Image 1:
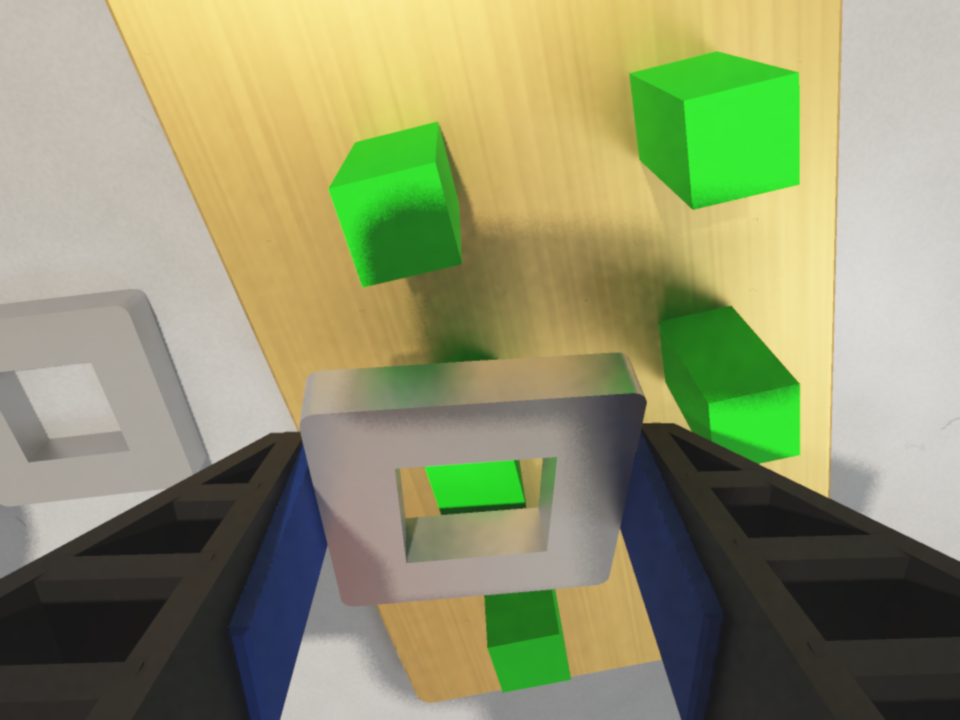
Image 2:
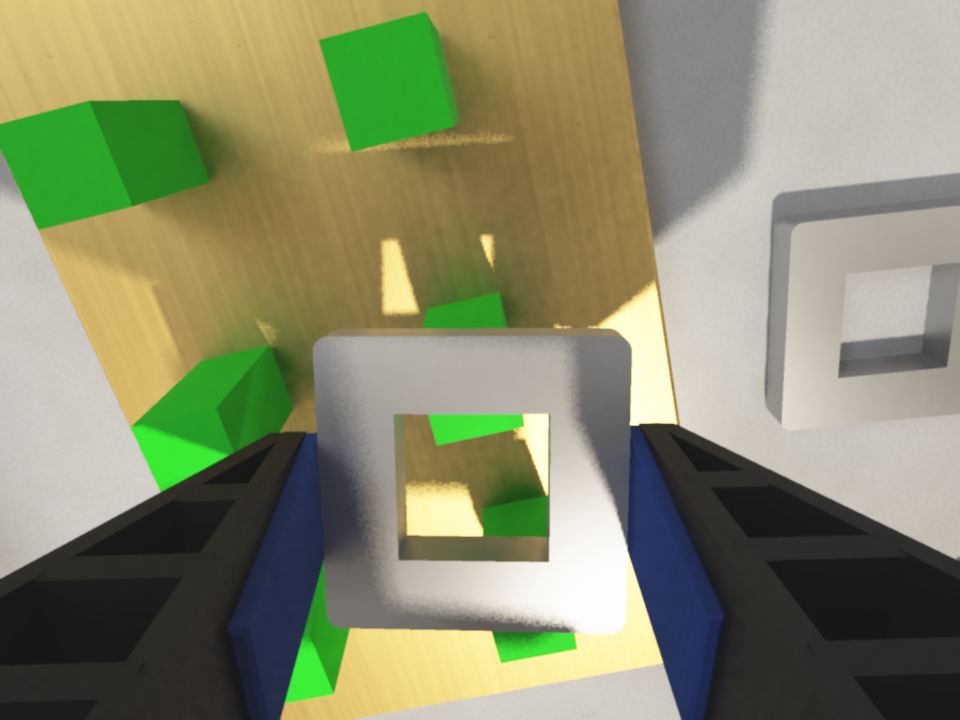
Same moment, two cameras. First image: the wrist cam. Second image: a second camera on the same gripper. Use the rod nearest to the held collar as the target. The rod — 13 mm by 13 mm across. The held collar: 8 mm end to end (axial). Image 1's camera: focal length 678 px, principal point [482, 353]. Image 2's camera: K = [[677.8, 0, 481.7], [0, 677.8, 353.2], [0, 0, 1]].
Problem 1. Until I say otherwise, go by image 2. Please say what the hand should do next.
Swing the held collar's tail end 3° to the right and 11° away from the viewer, pivoting on its leading end. Turn it 12° anticlockwise, as seen from its tail end. Shift the held collar 8.4 mm toward the viewer. Then slide it straight on.
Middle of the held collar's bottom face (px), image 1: [471, 468]
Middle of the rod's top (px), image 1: [476, 488]
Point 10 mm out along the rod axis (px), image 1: [479, 536]
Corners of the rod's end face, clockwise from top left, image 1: [423, 464], [509, 446], [527, 511], [445, 528]
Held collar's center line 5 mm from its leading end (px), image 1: [475, 497]
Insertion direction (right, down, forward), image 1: [-0.04, -0.48, 0.88]
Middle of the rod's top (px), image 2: [469, 396]
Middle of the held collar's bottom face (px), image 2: [476, 469]
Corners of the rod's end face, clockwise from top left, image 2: [413, 364], [504, 343], [524, 426], [436, 445]
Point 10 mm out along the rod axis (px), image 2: [468, 428]
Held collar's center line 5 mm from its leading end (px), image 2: [473, 482]
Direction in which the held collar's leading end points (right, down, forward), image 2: [0.05, -0.17, 0.98]
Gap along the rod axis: 5.7 mm
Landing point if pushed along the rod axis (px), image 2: [476, 449]
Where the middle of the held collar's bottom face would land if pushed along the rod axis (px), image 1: [470, 443]
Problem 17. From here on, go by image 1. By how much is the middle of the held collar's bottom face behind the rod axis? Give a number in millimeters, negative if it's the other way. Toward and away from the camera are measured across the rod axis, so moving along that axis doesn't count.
-8.4
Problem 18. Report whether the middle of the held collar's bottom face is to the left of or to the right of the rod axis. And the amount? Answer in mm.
Left, 0.5 mm
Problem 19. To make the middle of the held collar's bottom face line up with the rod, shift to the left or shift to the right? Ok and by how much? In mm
Right, 0.5 mm
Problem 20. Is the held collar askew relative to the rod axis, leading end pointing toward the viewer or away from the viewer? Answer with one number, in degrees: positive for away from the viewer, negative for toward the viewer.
-11
